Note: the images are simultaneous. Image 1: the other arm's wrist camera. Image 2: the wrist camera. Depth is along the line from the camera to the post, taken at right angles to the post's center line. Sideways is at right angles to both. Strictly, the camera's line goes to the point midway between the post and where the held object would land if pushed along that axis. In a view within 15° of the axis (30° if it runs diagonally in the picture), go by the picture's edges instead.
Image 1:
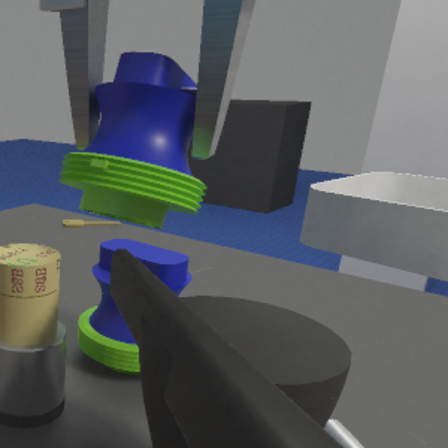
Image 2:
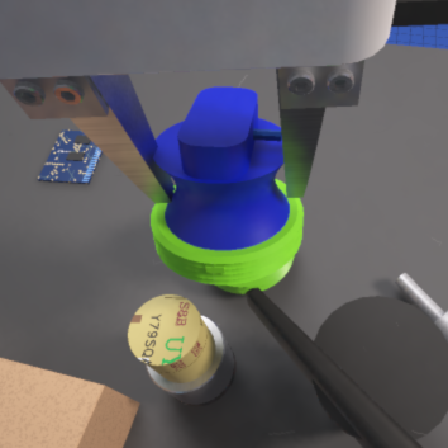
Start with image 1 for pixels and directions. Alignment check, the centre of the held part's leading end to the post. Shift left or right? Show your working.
Bottom at [119, 218], post at [24, 254]
Gap along the axis ≈ 11.2 mm
Pushed straight on, it lands at [117, 248]
Its miss has a component of 92.7 px right
Scale that way ≈ 2.77 px/mm
Offset = 92.7 / 2.77 = 33.5 mm
So: left
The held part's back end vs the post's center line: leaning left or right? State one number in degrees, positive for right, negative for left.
12
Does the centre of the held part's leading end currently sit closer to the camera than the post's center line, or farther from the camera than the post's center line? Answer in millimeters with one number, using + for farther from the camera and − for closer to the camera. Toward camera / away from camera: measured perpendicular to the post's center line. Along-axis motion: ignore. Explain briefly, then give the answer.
Image 1: bottom at [119, 218], post at [24, 254]
Image 2: bottom at [231, 247], post at [164, 328]
Let g be the gap along the axis, d the offset away from image 1's camera, and s the offset to the right in image 1
s ≈ 33.4 mm
In image 1 it looks 13.2 mm out along the axis: 0.95 g + 0.32 d - 0.03 s = 13.2
In image 2 it looks 5.4 mm out along the axis: 0.42 g + 0.87 d - 0.27 s = 5.4
Solving: g = 11.2 mm, d = 11.2 mm
So: 11.2
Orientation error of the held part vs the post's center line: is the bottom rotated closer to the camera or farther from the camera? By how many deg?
15° closer
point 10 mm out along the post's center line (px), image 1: [24, 227]
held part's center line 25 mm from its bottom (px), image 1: [139, 150]
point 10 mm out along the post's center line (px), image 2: [155, 319]
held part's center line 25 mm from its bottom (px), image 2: [227, 191]
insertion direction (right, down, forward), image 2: [0.02, 0.52, 0.85]
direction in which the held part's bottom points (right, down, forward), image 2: [-0.04, 0.77, 0.63]
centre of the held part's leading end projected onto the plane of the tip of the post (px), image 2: [235, 261]
